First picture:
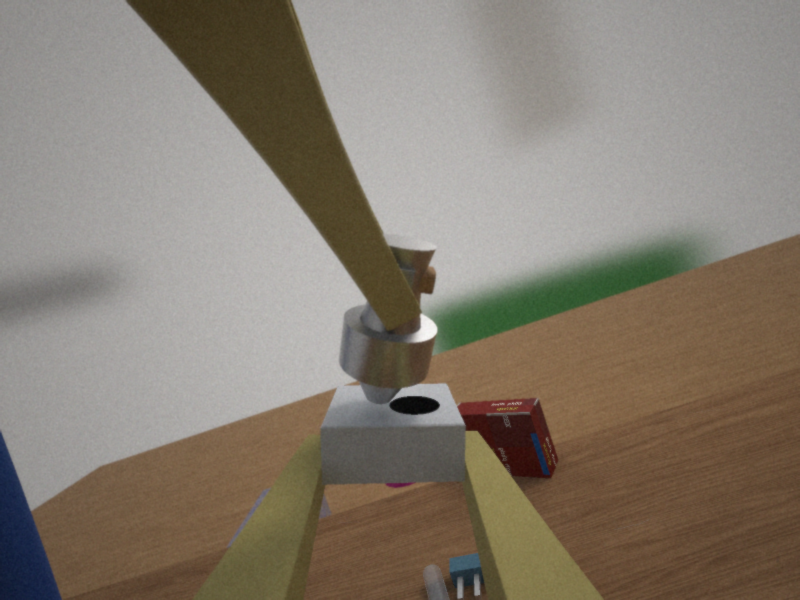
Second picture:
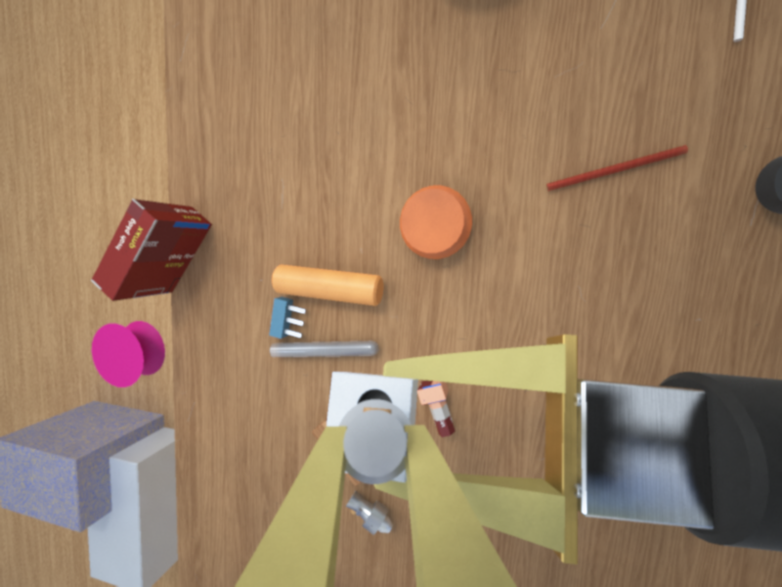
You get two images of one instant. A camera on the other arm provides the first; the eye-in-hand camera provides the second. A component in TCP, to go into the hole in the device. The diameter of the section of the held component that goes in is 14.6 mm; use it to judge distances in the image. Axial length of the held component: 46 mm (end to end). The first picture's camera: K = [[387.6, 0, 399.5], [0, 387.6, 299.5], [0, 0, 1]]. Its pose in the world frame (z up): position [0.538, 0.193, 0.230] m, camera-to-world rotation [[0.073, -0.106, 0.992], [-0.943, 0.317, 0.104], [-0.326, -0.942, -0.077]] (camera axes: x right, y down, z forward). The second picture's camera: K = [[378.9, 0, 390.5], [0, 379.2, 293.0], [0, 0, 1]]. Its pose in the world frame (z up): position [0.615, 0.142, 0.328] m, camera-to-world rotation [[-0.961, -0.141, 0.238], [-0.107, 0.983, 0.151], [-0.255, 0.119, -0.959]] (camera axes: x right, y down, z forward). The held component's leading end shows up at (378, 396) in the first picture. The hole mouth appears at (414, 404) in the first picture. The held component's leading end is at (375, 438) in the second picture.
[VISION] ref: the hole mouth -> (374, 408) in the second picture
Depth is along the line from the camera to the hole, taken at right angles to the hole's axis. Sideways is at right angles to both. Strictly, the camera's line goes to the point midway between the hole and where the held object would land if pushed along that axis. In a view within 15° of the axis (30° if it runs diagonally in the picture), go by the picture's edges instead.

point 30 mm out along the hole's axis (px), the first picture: (413, 305)
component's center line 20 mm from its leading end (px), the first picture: (388, 334)
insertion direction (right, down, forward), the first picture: [0.01, 0.99, 0.11]
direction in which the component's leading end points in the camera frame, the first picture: [-0.16, 0.93, 0.33]
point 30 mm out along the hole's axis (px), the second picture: (351, 417)
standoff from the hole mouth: 3.6 mm
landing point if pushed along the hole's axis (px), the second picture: (377, 437)
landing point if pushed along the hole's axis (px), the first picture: (378, 408)

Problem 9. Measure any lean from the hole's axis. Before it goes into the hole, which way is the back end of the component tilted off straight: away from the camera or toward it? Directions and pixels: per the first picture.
The back end is tilted 13.4° toward the camera.

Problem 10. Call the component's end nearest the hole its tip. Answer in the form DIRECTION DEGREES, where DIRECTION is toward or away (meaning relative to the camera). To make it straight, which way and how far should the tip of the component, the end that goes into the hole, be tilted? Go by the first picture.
toward 13.4

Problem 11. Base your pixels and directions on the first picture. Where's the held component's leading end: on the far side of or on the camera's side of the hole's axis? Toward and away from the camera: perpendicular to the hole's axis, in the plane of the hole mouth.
camera's side

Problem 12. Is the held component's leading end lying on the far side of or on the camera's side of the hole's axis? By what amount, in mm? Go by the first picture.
2.3 mm to the camera's side

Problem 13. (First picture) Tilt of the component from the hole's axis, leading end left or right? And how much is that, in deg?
9.6° left

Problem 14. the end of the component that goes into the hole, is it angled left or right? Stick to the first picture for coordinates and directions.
left

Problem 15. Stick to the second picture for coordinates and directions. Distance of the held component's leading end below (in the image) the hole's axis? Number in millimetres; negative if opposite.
10.2
